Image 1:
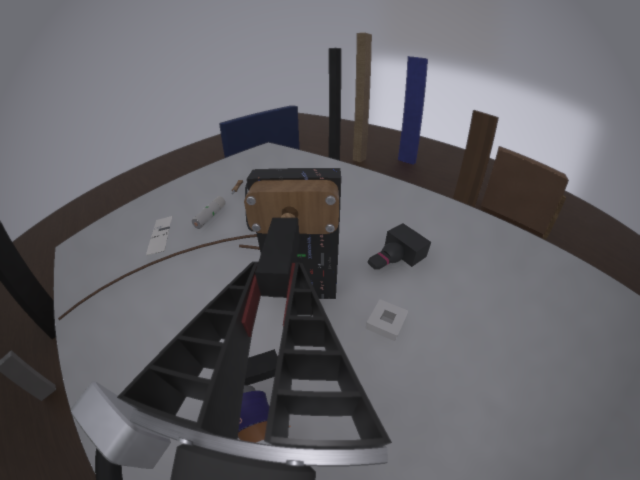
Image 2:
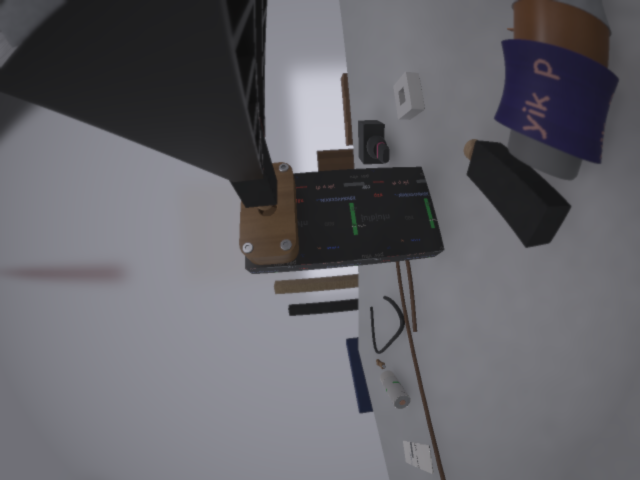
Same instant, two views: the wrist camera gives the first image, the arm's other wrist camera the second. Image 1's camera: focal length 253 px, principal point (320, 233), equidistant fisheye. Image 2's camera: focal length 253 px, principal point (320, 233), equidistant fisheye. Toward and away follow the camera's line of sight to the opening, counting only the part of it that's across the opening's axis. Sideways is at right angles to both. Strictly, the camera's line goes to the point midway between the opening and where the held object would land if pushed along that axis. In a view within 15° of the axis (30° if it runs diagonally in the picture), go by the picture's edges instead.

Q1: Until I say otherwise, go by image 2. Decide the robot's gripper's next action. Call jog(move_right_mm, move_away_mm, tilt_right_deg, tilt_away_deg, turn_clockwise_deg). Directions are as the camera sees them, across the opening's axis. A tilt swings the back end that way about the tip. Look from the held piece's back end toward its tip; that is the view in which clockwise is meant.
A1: jog(0.0, 0.0, 0, 0, 0)
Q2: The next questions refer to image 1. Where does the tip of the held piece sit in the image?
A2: (288, 219)
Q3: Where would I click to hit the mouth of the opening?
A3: (289, 214)
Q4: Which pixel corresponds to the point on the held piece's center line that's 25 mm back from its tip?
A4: (282, 245)
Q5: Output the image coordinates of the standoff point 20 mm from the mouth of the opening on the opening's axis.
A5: (285, 233)
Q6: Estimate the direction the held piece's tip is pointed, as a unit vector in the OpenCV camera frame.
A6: [0.03, -0.61, 0.79]
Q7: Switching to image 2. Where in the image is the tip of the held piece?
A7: (265, 202)
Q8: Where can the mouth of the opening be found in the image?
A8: (267, 207)
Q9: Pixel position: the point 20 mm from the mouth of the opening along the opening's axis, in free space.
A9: (259, 189)
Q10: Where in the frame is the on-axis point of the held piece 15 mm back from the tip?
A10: (259, 188)
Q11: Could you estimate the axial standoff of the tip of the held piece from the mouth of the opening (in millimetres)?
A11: 6.1
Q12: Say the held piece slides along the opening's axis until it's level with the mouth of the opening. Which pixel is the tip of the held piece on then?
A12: (267, 207)
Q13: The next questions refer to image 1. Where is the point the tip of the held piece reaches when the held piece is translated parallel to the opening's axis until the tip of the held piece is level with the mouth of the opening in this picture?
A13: (289, 214)
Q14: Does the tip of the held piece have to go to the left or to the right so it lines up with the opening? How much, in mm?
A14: 0.0 mm
